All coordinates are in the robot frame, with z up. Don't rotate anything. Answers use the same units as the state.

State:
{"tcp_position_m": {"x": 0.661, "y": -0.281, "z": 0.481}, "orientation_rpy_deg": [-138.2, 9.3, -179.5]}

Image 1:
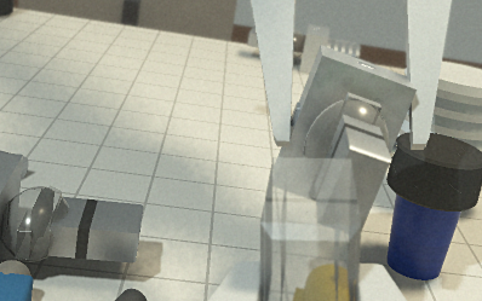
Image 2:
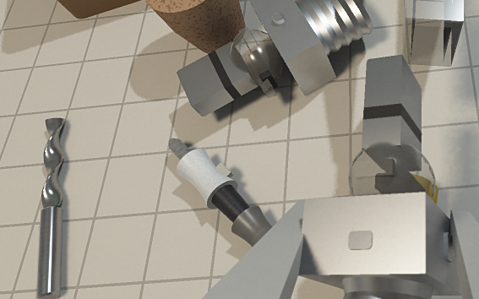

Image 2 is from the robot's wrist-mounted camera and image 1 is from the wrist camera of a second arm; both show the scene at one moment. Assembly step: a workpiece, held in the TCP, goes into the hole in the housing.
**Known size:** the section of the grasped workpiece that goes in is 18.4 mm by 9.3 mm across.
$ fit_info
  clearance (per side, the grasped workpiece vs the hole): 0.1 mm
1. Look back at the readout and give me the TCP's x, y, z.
{"x": 0.661, "y": -0.281, "z": 0.481}
